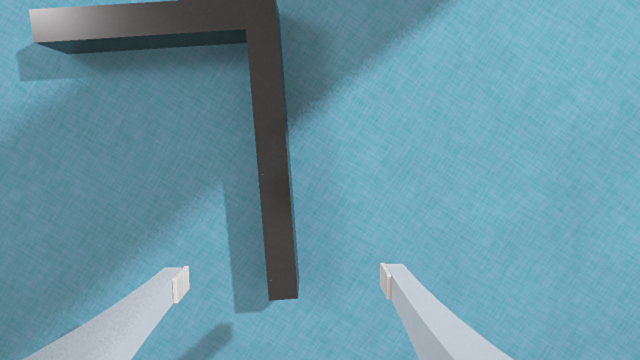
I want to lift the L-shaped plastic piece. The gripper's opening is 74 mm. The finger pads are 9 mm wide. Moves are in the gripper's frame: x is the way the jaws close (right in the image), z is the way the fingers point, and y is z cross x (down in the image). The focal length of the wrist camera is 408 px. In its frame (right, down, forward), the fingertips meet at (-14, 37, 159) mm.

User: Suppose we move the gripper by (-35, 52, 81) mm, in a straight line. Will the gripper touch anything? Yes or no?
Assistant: No

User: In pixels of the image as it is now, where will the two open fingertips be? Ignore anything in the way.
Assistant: (173, 316) and (298, 314)

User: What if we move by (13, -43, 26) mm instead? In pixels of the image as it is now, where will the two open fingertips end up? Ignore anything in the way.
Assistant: (231, 161) and (399, 159)

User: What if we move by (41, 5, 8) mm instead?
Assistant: (297, 280) and (475, 277)

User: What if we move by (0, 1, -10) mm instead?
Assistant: (181, 288) and (384, 285)
